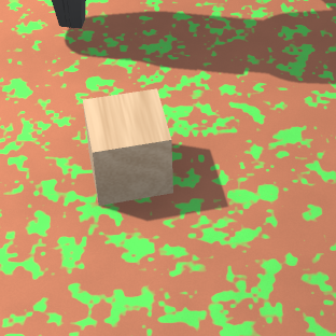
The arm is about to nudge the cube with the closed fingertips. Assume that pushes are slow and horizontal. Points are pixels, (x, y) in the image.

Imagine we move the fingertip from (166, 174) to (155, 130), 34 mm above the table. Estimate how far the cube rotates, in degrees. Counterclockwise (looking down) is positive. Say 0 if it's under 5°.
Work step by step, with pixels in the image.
In the image, it goes mostly up.
The center of mass is at (128, 146). Projected to the push's height, it's at (126, 127).
The push's line passes right of the center of mass.
Pushing up, right of the center of mass, turns it counterclockwise.
Answer: 24
